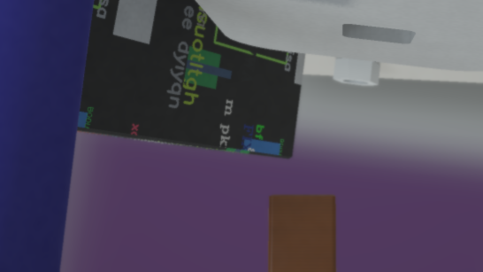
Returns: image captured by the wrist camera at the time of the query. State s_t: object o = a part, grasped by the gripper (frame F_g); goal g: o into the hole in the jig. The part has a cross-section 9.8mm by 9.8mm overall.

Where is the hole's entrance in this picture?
(377, 34)
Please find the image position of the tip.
(302, 195)
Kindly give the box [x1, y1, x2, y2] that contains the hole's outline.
[342, 22, 416, 44]
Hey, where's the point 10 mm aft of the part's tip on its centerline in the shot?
(302, 265)
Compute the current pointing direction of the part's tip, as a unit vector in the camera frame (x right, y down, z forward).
[0.00, -0.98, 0.22]
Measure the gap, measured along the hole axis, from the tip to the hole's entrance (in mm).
25.7 mm
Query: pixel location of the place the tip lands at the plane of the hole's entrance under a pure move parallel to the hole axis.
(323, 29)
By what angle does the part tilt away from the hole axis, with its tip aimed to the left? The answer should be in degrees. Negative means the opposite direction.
+7
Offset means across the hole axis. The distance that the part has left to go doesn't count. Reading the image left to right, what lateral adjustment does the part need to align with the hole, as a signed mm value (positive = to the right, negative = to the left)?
+8.6 mm
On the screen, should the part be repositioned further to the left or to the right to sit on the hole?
It should be repositioned further to the right.
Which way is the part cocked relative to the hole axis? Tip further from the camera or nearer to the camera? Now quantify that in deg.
0°
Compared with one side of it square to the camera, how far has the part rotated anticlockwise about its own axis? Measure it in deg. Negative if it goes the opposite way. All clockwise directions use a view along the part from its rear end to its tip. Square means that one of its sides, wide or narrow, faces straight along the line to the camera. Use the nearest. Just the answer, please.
+1
